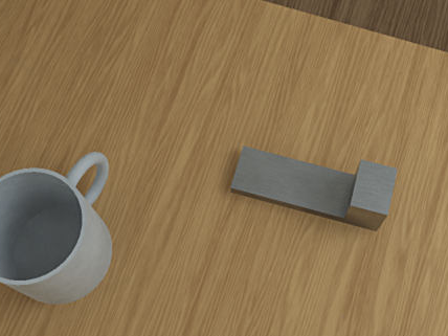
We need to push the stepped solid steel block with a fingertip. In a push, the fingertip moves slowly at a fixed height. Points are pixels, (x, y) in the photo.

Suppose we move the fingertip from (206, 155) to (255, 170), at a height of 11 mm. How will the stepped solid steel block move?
It slides along with almost no turn.
